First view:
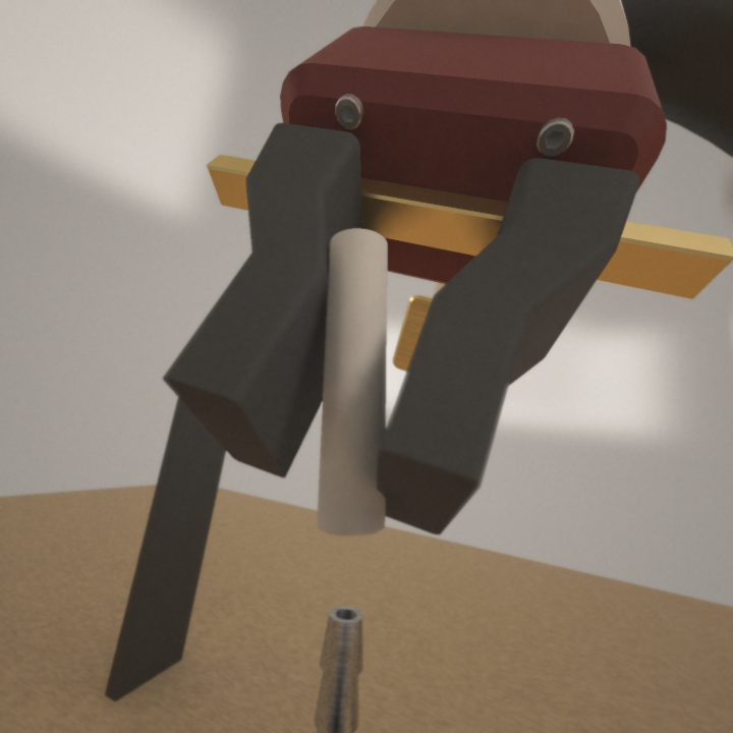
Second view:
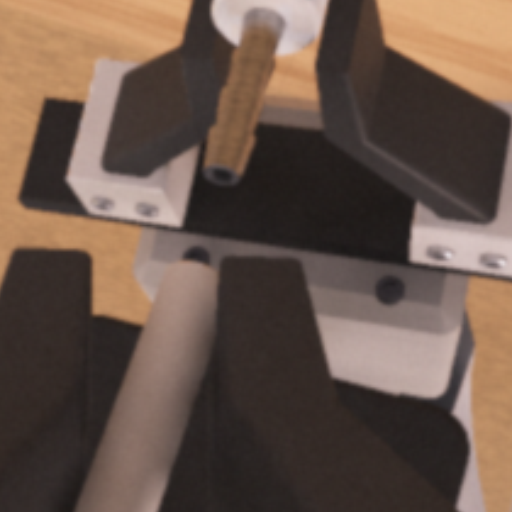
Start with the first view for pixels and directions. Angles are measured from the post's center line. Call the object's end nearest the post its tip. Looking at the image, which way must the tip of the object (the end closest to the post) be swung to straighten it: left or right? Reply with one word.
left
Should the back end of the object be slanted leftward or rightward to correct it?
It should be slanted rightward.
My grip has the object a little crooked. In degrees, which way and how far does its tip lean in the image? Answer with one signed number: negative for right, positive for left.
-4°
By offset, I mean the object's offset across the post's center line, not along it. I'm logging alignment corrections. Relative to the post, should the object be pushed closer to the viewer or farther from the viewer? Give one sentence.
It should be pushed farther from the viewer.
